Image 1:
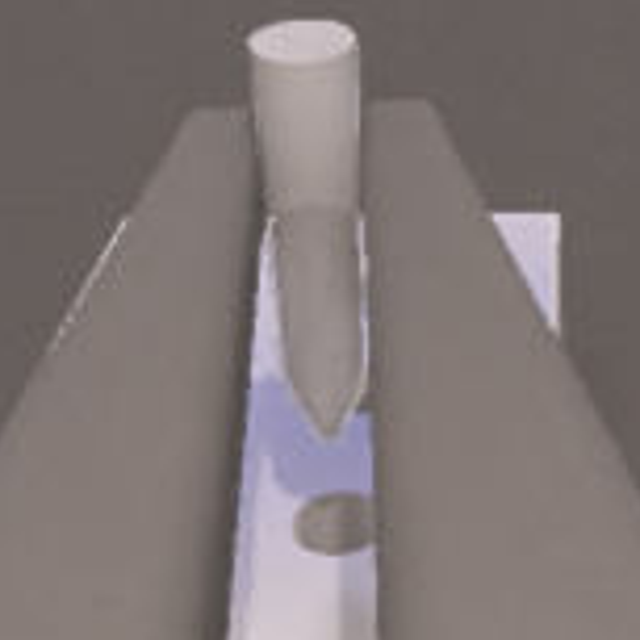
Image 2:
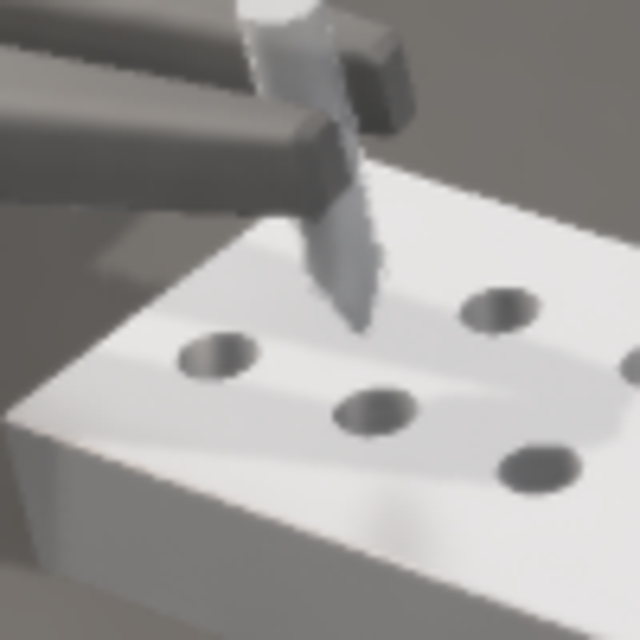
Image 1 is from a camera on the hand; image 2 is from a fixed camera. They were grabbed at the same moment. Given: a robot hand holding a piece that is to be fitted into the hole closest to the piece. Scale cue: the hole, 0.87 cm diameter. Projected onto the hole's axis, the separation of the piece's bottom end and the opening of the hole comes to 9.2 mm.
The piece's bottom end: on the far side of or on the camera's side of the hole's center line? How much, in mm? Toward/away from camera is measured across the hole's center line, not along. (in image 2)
Camera's side, 0.1 mm
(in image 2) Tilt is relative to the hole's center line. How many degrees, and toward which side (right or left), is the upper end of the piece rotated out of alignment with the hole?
3° to the left
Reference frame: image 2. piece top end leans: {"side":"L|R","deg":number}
{"side":"L","deg":3}
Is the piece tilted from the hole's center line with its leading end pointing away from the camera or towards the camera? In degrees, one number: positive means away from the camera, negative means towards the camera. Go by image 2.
1
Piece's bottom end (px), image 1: (328, 438)
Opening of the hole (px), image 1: (338, 522)
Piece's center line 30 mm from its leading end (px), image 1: (308, 131)
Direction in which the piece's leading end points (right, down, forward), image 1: [0.04, 0.89, 0.46]
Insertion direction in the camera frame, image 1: [0.09, 0.89, 0.44]
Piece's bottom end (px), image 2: (362, 334)
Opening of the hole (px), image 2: (376, 411)
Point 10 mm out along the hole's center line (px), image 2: (360, 327)
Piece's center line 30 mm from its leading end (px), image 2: (296, 70)
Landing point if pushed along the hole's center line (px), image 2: (377, 412)
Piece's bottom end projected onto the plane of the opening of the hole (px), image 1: (338, 521)
